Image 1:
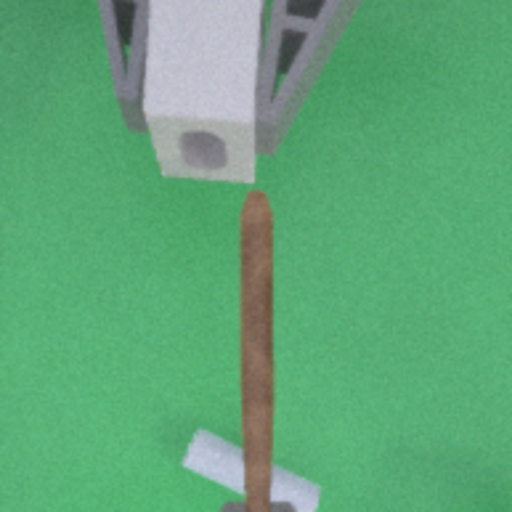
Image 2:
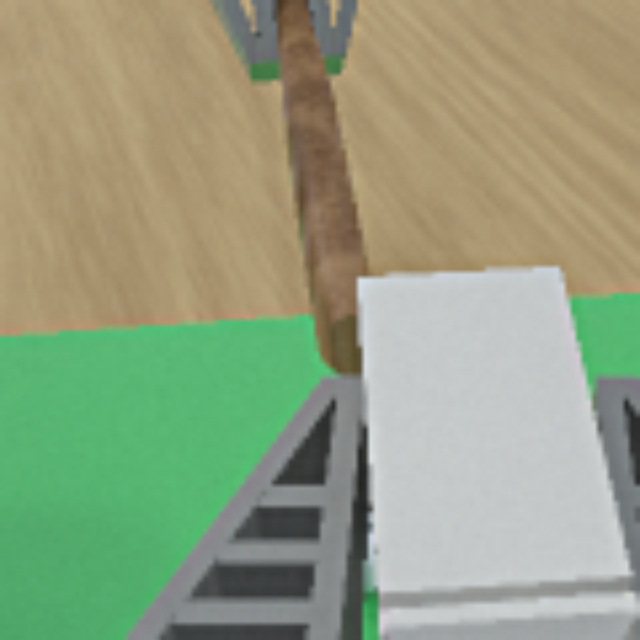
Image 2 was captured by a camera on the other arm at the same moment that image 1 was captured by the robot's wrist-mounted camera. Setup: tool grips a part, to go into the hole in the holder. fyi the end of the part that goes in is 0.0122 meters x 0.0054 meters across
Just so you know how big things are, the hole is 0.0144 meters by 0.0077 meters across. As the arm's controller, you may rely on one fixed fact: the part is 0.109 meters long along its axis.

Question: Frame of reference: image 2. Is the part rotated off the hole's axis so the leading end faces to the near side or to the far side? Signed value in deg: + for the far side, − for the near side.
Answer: +3
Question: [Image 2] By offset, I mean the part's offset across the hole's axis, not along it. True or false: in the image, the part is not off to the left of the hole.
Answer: False
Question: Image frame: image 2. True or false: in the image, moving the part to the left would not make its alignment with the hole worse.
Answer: False
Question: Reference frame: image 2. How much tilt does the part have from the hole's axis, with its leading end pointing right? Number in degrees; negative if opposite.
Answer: +4
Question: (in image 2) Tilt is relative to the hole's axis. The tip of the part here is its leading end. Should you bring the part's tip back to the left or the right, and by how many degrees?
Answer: The left, 4°
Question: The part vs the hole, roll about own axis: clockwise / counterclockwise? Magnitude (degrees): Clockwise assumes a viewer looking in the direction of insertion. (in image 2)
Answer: 0°
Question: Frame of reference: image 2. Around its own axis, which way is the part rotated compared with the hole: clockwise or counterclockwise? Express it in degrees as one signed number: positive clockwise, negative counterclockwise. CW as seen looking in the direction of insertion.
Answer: 0
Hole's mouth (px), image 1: (203, 151)
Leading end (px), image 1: (256, 200)
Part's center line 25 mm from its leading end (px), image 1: (257, 348)
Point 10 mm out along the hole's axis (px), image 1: (199, 212)
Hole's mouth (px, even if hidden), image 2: (459, 381)
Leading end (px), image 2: (350, 347)
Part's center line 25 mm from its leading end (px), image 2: (321, 187)
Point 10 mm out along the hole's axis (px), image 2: (450, 313)
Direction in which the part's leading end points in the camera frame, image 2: [0.17, 0.70, -0.69]
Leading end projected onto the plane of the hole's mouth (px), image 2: (352, 395)
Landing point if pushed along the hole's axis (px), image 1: (259, 158)
